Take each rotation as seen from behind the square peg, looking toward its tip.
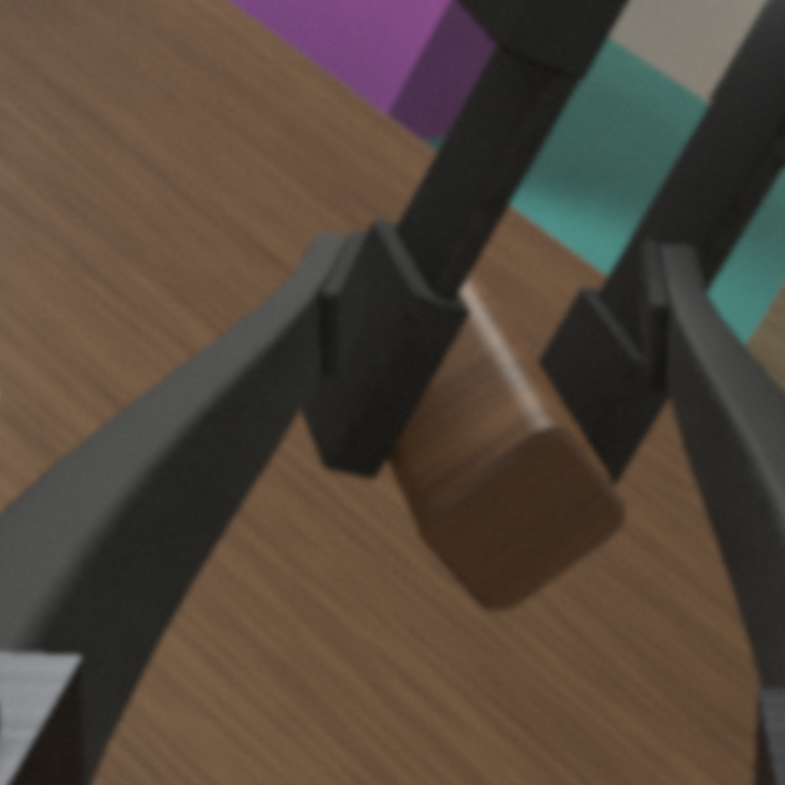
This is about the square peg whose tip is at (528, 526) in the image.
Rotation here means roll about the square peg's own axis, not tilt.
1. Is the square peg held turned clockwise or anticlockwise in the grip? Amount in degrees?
anticlockwise, 29.9 degrees
